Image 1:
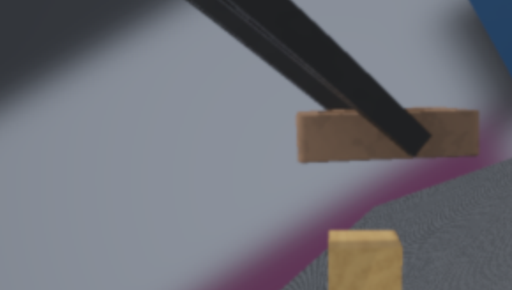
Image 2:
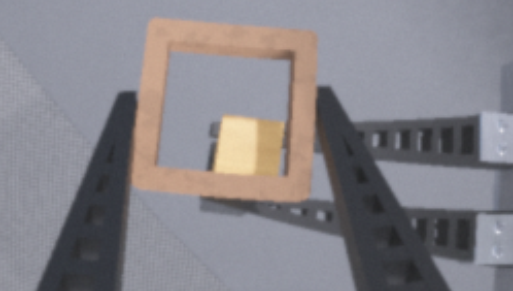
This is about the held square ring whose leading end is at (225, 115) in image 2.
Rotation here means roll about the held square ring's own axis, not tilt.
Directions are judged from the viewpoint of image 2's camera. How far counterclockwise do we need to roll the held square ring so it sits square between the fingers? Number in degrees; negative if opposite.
7

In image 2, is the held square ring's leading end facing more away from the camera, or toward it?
away
